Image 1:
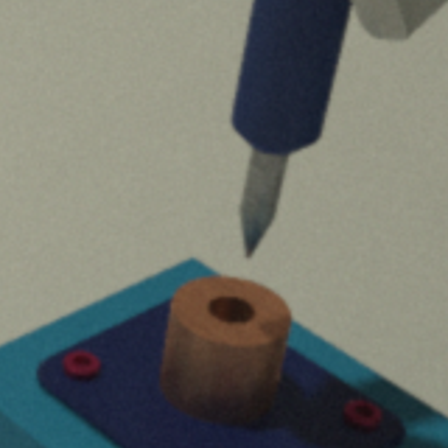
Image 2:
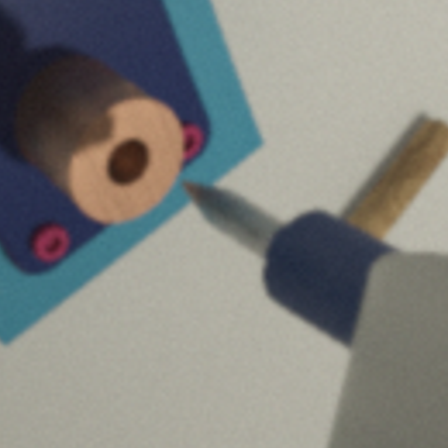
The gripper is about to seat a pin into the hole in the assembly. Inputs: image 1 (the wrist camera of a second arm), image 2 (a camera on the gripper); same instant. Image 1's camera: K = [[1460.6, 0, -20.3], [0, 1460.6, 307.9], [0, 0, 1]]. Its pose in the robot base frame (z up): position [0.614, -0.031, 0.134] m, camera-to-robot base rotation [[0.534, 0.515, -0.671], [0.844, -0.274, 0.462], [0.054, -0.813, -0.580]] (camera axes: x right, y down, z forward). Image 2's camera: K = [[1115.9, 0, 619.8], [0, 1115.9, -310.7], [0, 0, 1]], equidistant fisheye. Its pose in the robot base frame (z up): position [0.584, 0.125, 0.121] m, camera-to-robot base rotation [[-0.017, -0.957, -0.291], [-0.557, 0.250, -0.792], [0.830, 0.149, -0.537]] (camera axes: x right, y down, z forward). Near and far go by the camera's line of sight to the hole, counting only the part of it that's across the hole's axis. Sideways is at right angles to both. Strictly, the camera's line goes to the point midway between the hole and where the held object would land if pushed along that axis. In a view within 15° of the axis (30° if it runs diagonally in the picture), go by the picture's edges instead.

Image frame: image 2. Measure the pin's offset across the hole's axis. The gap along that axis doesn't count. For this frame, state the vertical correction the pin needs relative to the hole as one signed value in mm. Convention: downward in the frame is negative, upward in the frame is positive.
-2 mm

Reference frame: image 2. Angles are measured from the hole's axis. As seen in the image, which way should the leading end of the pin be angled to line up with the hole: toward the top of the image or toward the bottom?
top

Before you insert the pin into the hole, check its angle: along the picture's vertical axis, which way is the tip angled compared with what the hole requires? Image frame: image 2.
Down

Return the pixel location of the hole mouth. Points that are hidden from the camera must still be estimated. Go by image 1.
[231, 309]

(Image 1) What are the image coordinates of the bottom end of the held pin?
[248, 256]

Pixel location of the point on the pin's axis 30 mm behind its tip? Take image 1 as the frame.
[294, 40]

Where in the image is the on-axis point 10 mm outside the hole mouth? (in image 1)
[244, 245]

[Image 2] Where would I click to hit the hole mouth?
[128, 162]

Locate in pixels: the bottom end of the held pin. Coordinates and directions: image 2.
[182, 182]

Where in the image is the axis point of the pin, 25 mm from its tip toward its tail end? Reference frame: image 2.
[349, 285]

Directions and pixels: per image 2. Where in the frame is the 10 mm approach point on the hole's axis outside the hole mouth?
[180, 202]

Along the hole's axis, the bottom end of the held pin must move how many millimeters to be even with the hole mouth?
10 mm

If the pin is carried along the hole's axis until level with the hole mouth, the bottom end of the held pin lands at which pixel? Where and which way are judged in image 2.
[131, 143]

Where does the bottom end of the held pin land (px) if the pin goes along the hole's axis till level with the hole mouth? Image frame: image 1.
[235, 320]
